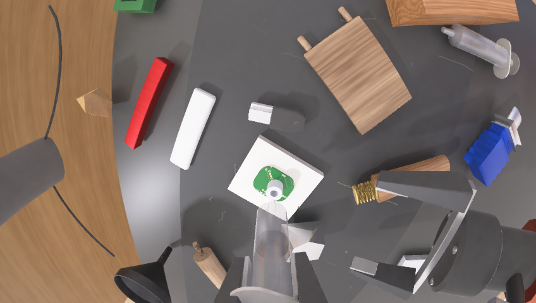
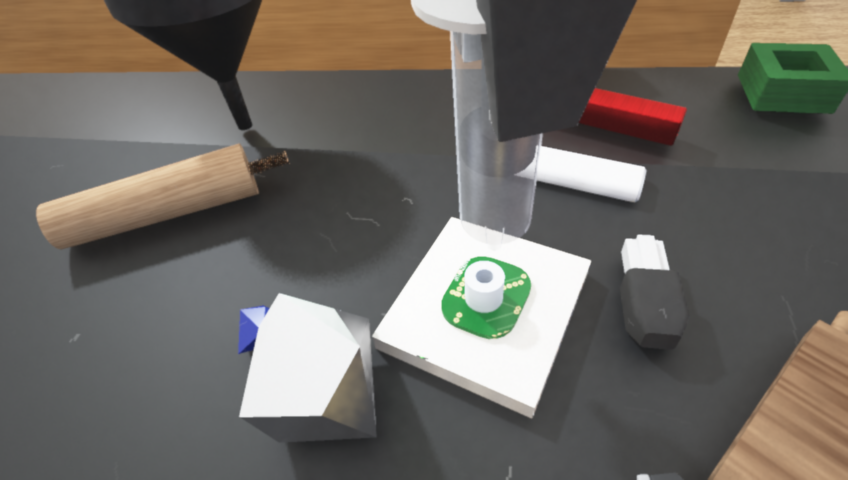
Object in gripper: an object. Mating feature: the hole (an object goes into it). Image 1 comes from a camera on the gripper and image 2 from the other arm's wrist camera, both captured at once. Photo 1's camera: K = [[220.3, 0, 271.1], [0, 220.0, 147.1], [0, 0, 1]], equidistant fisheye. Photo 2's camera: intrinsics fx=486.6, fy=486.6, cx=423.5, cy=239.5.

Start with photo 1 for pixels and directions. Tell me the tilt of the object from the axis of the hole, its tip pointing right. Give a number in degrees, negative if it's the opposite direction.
-7
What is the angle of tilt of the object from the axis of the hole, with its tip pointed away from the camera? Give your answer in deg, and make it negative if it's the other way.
0
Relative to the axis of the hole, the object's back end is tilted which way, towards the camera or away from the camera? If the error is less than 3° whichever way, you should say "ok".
ok
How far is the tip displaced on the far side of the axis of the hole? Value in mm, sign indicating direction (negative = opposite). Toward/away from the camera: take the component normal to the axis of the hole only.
-2.4
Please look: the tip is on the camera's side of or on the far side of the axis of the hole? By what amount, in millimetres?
2.4 mm to the camera's side
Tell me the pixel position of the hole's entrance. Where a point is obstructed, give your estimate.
(274, 193)
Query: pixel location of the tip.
(271, 201)
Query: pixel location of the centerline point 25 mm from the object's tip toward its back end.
(271, 227)
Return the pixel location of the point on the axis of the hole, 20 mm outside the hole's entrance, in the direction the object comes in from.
(270, 210)
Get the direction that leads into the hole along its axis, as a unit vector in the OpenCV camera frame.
[0.11, -0.35, 0.93]
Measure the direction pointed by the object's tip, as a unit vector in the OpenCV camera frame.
[0.00, -0.37, 0.93]
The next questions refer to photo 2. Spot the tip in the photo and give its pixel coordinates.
(494, 244)
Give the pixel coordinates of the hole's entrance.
(484, 276)
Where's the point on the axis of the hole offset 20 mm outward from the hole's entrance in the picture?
(485, 229)
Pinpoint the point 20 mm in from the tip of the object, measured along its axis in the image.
(496, 197)
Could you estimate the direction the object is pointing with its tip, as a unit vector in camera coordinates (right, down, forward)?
[0.09, 0.59, 0.80]
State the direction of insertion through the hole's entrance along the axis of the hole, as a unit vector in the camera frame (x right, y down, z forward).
[0.07, 0.68, 0.73]
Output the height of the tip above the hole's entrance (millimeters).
13.7
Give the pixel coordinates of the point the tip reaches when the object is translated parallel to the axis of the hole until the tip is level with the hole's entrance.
(492, 275)
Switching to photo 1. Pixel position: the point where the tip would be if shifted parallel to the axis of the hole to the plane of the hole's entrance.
(274, 190)
